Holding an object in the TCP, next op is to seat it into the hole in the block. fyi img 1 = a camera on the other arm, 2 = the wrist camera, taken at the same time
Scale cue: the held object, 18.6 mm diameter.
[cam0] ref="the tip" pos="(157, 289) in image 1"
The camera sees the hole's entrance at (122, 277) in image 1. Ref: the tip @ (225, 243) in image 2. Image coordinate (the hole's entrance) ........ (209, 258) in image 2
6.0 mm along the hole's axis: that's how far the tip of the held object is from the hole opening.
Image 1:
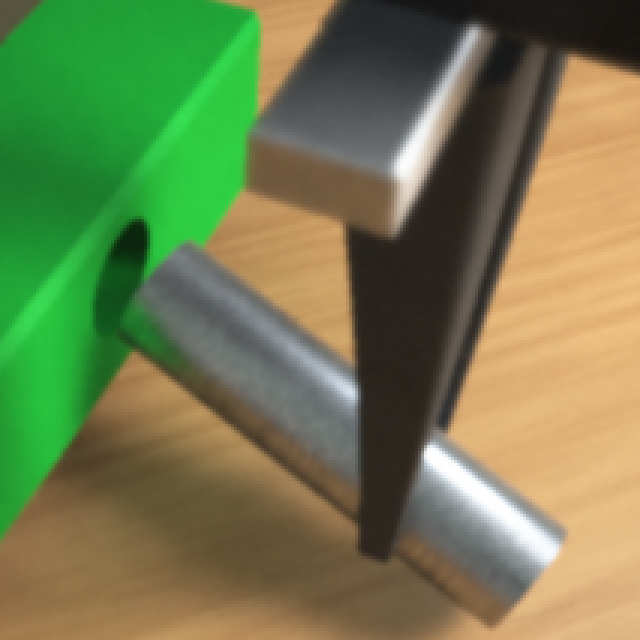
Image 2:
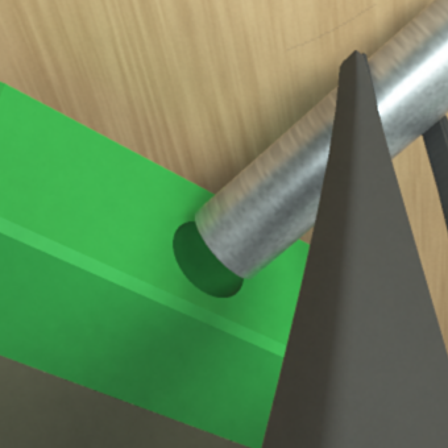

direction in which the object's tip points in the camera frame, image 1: [-0.74, -0.58, 0.34]
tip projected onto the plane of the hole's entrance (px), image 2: (209, 258)
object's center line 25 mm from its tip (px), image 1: (286, 390)
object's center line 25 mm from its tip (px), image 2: (312, 168)
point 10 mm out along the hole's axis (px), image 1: (180, 298)
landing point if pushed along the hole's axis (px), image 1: (122, 277)
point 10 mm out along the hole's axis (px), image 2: (237, 233)
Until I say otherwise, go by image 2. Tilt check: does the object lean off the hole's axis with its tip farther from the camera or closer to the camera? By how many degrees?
18.3 degrees closer
